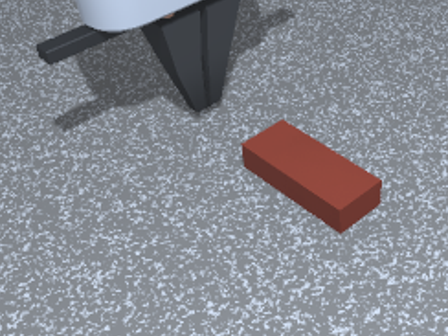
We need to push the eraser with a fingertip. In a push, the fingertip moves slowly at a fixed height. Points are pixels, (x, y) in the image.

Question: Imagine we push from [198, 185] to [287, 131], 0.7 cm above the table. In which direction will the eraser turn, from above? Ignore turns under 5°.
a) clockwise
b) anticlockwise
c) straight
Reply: a
